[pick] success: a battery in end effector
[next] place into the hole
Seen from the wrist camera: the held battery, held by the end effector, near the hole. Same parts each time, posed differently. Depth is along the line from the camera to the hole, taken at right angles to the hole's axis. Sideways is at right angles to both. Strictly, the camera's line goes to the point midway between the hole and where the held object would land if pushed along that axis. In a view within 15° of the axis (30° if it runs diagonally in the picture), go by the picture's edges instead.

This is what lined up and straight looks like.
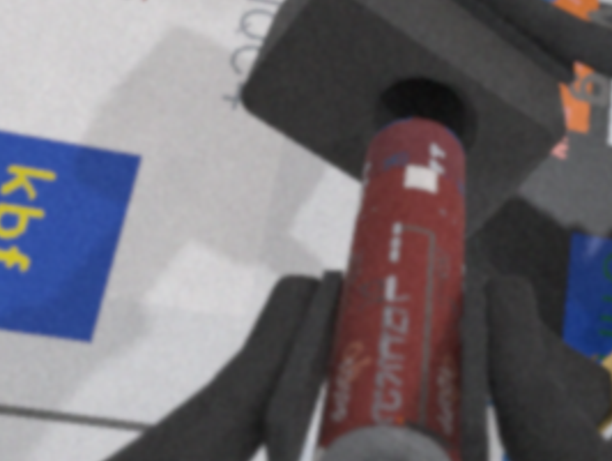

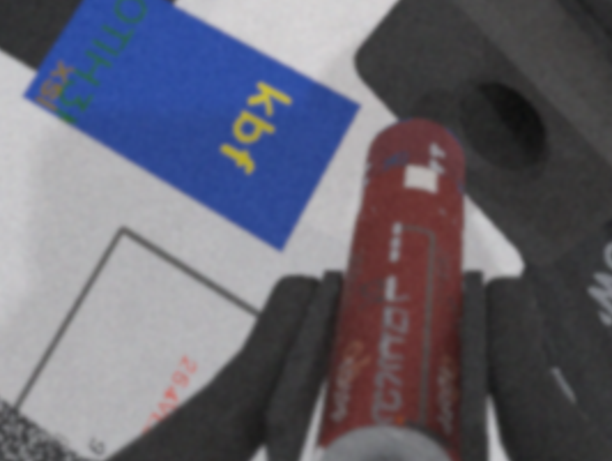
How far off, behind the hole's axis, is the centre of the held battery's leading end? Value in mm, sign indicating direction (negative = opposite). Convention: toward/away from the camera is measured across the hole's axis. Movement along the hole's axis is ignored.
5.4
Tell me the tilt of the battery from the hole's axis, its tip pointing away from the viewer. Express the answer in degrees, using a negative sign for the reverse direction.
18
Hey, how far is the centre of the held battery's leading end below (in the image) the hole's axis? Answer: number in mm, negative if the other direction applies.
-5.3
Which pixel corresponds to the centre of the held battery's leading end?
[415, 159]
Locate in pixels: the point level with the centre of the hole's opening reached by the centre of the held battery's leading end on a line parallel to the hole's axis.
[452, 124]
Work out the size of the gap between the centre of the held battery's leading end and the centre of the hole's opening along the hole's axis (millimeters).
10.7 mm

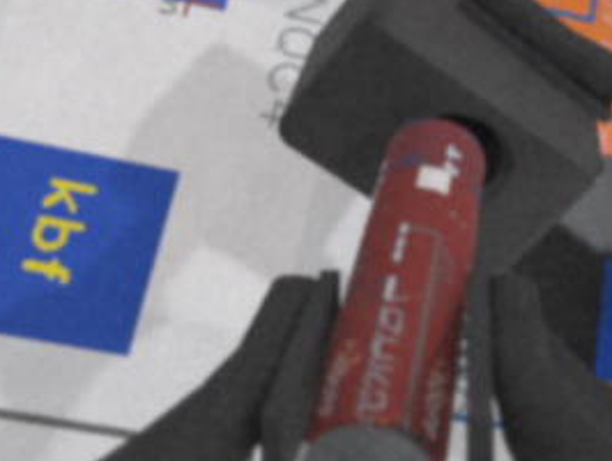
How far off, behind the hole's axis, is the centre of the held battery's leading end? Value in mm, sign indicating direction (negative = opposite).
-5.1
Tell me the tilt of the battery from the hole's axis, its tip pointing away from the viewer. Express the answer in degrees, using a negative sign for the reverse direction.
0
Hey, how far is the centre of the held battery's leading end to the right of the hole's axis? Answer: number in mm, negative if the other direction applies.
-2.9
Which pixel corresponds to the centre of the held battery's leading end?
[435, 159]
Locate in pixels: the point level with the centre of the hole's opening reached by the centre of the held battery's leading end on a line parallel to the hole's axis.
[439, 131]
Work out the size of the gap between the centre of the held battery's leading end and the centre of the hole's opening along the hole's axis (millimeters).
7.3 mm

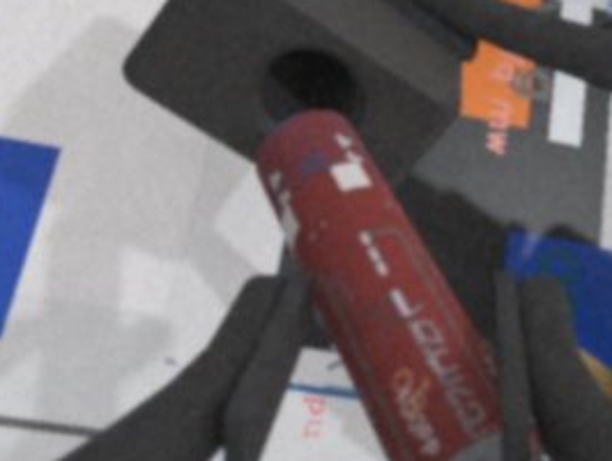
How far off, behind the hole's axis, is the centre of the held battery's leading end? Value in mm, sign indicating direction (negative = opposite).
1.9
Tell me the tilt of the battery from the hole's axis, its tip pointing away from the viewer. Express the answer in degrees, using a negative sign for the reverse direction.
-1
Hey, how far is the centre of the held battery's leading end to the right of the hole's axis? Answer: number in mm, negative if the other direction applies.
1.9
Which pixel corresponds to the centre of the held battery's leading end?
[303, 149]
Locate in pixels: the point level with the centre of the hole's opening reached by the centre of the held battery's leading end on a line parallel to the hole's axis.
[314, 113]
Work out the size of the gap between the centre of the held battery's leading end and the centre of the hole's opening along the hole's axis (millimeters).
9.6 mm

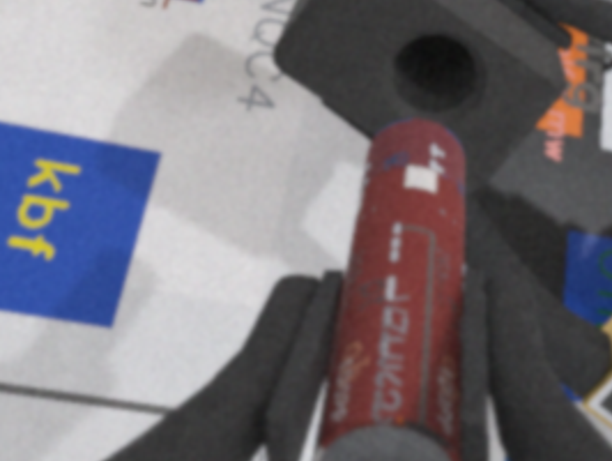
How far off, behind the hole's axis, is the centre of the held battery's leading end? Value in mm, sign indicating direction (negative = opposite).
1.1
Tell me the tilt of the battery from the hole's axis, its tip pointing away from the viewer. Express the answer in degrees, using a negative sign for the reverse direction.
-5
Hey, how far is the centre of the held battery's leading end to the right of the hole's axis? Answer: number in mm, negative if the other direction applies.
-2.2
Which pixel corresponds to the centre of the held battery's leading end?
[415, 159]
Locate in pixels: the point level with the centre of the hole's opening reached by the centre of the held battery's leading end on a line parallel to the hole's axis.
[421, 83]
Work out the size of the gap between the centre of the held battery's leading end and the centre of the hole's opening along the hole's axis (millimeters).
25.3 mm

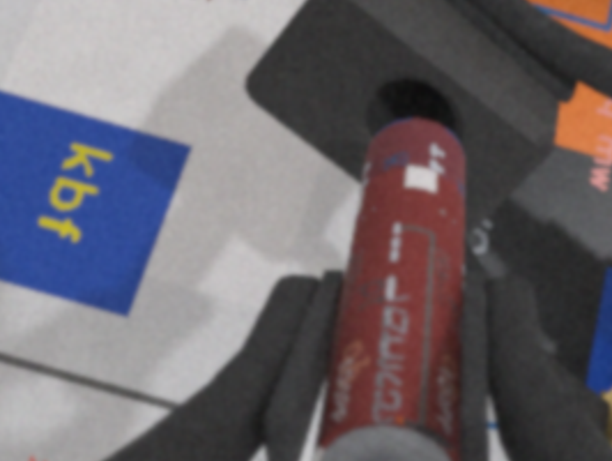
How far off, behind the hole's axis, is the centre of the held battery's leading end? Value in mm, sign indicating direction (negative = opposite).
-3.1
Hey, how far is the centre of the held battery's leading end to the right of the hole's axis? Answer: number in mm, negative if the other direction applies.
3.1
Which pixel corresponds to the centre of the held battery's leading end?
[415, 159]
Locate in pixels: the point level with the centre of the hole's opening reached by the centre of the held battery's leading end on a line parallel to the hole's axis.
[431, 118]
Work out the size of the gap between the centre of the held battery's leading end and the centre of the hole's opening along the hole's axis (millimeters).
11.9 mm

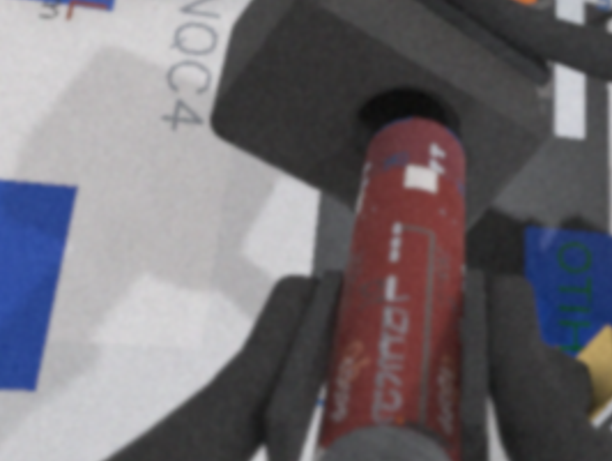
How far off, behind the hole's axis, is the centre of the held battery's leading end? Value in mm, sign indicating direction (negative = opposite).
0.8
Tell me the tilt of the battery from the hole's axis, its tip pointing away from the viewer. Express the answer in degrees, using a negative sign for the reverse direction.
1
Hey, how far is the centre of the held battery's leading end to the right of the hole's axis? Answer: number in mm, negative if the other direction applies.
1.8
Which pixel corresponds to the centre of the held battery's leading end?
[415, 159]
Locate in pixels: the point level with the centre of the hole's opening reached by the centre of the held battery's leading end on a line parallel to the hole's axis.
[413, 140]
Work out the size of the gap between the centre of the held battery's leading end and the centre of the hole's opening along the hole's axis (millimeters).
4.8 mm

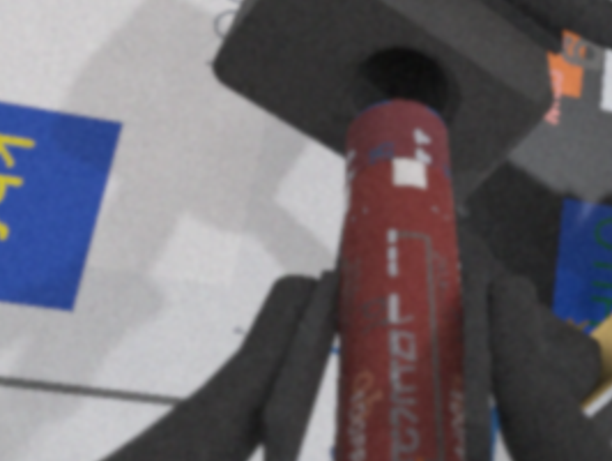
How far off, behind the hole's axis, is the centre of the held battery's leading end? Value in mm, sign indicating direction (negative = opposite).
2.7
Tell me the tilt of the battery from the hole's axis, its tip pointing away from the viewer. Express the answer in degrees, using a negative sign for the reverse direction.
-6
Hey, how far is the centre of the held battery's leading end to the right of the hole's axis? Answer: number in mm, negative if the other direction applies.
0.4
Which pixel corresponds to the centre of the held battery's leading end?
[396, 136]
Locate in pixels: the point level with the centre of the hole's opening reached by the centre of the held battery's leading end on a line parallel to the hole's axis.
[399, 111]
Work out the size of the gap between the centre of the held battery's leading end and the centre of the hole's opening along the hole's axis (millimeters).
6.1 mm
